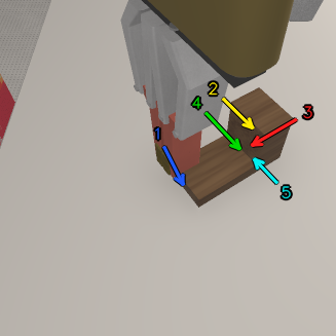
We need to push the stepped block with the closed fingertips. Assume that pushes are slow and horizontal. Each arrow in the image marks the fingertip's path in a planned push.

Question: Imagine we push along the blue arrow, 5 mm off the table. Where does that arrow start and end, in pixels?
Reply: From [164, 147] to [182, 184]

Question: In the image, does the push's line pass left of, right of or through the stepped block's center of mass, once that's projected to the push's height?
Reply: Left of it

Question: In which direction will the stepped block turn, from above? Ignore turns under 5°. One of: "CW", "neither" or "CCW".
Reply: CCW
